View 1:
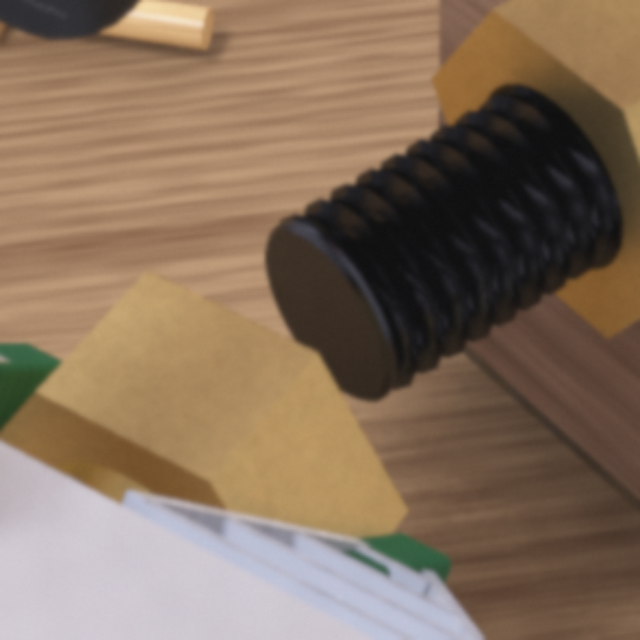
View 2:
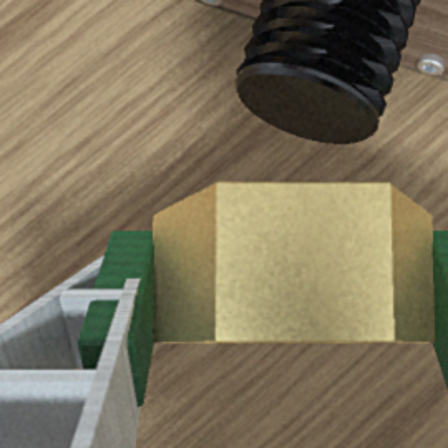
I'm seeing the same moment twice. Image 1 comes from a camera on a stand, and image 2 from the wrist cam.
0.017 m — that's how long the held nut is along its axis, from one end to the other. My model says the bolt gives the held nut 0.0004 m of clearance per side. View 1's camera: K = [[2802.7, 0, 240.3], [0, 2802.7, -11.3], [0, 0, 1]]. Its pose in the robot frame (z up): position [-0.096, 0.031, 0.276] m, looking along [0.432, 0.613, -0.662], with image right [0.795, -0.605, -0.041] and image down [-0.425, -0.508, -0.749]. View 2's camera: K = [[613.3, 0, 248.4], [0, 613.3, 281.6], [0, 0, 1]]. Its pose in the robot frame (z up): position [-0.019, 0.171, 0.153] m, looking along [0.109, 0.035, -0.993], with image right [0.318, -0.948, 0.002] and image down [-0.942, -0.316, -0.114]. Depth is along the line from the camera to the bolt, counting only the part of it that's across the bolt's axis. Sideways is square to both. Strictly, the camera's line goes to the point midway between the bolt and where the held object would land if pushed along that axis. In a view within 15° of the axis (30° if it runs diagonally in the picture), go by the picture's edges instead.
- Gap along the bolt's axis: 12.1 mm
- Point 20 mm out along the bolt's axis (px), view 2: (254, 258)
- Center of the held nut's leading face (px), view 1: (241, 423)
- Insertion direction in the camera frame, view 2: [0.32, -0.94, 0.11]
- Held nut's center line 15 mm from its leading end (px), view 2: (293, 326)

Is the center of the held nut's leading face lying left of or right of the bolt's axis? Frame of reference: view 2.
Right

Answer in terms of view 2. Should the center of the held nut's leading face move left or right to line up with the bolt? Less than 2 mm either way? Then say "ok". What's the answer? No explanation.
Left
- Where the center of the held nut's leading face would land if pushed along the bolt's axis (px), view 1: (342, 361)
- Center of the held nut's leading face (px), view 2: (292, 213)

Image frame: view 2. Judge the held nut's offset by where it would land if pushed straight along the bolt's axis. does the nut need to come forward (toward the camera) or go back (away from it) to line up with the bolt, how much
forward, 4.1 mm
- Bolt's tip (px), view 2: (304, 112)
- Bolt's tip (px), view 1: (323, 315)
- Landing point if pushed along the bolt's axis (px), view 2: (320, 130)
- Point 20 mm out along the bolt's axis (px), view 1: (152, 419)
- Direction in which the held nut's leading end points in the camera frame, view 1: [0.56, -0.57, 0.60]
